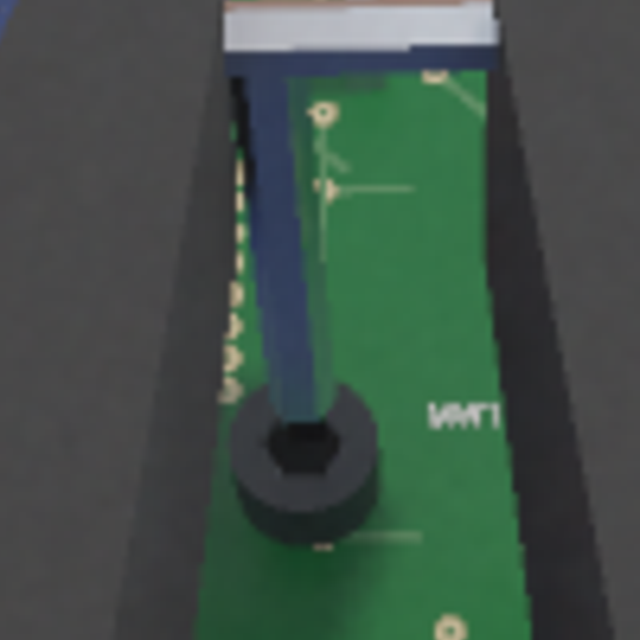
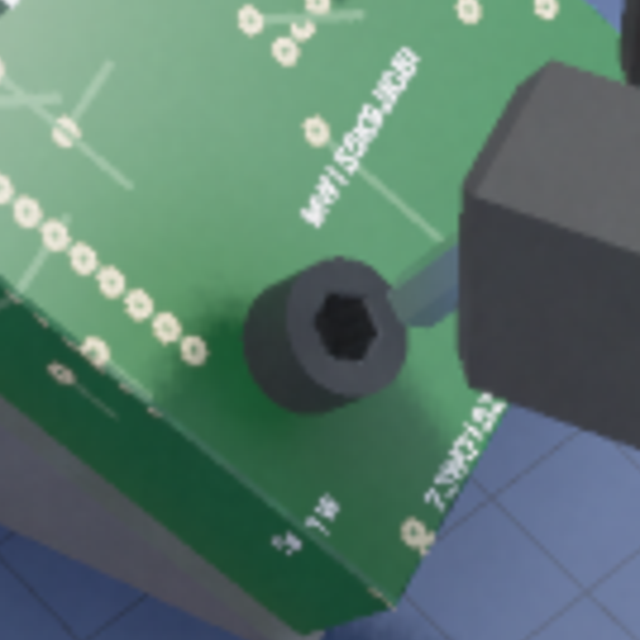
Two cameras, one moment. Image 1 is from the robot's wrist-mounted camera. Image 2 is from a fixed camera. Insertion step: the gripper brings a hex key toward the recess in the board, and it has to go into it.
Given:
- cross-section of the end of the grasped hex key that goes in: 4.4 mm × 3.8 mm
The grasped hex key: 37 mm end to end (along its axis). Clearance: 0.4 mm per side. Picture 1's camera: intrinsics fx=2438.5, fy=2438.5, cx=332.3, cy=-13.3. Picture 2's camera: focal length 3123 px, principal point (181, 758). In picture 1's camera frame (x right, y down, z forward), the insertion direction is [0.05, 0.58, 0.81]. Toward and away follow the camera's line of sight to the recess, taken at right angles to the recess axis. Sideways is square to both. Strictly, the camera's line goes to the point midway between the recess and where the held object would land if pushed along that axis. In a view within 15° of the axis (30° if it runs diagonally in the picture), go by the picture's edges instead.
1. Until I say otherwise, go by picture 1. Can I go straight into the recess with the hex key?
Not yet. Tilt the hex key's rear end 7 deg toward the viewer, pivoting on its tip. Move the hex key 0.7 mm away from the viewer. Then push it straight in.
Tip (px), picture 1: (302, 400)
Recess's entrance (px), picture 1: (303, 440)
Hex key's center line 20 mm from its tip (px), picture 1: (283, 211)
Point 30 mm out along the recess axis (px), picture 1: (272, 215)
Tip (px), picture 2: (413, 301)
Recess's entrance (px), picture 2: (348, 326)
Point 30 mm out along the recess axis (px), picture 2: (601, 209)
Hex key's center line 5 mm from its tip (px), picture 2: (447, 277)
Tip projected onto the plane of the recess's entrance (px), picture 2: (357, 327)
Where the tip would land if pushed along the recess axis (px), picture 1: (309, 449)

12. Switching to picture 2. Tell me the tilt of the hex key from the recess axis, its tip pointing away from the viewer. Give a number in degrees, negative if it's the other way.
+4

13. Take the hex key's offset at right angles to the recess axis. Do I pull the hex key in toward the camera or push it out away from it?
Pull it in toward the camera, 0.7 mm.

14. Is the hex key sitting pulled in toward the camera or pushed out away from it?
Pushed out away from the camera, 0.7 mm.
